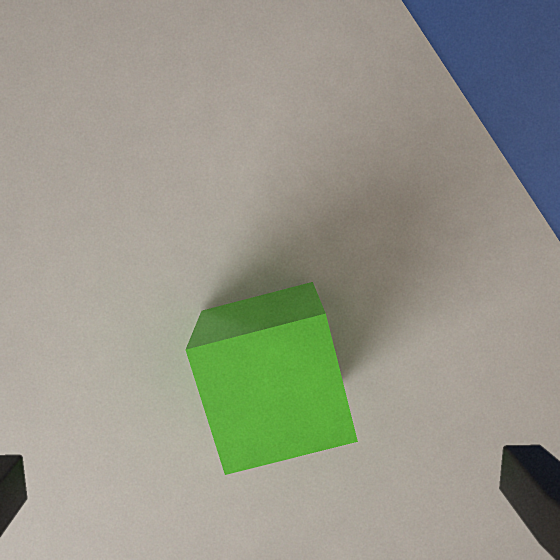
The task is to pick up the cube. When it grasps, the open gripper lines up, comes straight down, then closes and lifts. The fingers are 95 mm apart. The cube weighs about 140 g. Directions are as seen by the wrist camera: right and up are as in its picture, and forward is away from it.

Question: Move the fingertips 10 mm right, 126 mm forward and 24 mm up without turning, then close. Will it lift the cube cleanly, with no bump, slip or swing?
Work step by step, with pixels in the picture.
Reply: Open fingertips: (186, 315) and (405, 312)
Their height above the table: 23 mm
Way in: clear.
The fingers overlap it by 31 mm from their tips.
Width at the pads: 54 mm
Once gripped, the pads press on it head-on.
Weight: about 140 g
Center of mass: (272, 370), 25 mm horizontally from the middle of where it's gripped
The pads can hold that.
Answer: Yes

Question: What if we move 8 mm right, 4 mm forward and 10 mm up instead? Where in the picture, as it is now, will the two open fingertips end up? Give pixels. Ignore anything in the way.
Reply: (72, 423) and (532, 415)

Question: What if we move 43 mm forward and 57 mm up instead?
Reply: (98, 215) and (439, 213)

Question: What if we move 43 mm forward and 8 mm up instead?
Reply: (97, 393) and (439, 388)

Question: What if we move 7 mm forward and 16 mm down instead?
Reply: (40, 540) and (488, 530)
